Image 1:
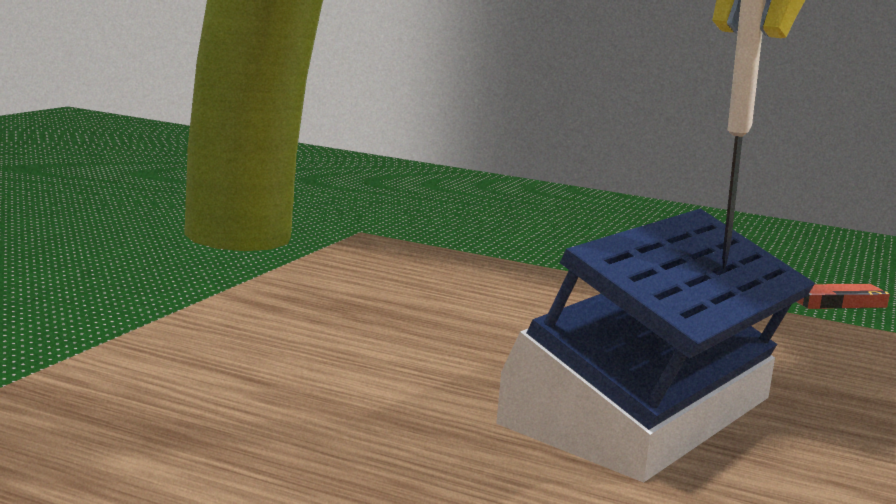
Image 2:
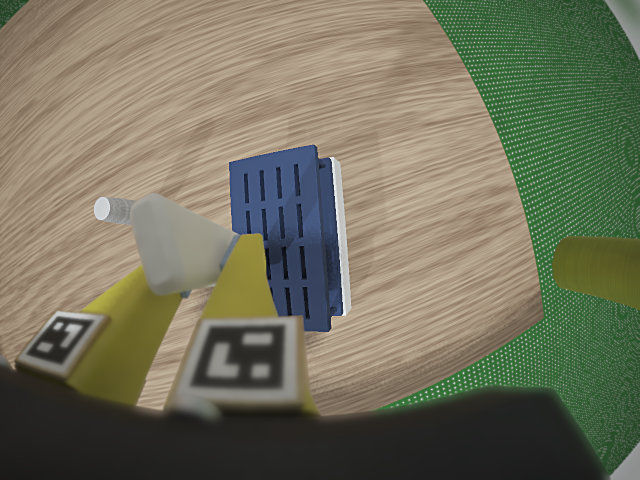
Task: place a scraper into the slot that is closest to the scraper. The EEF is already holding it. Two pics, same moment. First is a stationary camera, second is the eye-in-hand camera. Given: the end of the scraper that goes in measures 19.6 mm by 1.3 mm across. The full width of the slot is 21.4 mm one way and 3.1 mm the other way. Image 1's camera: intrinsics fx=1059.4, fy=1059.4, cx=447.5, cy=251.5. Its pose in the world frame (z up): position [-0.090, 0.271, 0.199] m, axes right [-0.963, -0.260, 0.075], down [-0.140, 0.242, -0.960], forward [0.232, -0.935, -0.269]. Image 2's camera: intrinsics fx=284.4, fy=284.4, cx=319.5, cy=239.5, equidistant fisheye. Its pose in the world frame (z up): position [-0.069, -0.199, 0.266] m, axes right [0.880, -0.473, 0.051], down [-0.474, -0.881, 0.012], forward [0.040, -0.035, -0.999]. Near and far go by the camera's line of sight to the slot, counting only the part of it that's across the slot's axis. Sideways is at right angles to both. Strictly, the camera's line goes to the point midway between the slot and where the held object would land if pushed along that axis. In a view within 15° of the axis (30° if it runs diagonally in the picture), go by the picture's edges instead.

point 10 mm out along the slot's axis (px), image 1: [735, 250]
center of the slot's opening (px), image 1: [725, 268]
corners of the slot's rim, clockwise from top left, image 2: [264, 248], [268, 248], [270, 279], [266, 279]
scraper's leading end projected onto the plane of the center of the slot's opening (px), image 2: [267, 261]
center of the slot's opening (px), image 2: [267, 264]
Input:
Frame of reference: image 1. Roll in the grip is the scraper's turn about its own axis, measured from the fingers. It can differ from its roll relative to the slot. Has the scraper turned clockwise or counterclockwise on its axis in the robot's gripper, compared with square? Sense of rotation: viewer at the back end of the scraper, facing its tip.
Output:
counterclockwise
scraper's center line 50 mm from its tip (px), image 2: [251, 259]
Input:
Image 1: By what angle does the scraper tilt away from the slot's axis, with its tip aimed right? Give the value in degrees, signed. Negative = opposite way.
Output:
21
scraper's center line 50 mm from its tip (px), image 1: [736, 158]
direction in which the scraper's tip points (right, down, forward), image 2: [-0.04, 0.10, 0.99]
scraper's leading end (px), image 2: [266, 261]
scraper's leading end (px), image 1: [724, 266]
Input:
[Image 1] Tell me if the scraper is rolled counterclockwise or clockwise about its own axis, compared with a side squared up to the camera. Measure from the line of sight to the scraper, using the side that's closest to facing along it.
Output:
clockwise
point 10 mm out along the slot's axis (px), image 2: [260, 265]
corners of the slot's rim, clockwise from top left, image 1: [712, 270], [732, 262], [738, 266], [717, 274]
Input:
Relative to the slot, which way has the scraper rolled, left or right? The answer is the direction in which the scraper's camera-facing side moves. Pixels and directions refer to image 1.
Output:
right
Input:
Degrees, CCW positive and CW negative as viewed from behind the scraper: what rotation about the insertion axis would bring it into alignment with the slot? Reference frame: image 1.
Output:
-19°
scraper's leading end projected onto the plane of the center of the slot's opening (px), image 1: [723, 269]
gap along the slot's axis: 1.5 mm
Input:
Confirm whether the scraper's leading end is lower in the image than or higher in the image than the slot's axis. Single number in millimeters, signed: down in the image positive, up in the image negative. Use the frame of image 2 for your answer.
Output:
-1.9
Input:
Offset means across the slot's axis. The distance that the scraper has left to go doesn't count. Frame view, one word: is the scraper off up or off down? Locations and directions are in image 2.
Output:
up
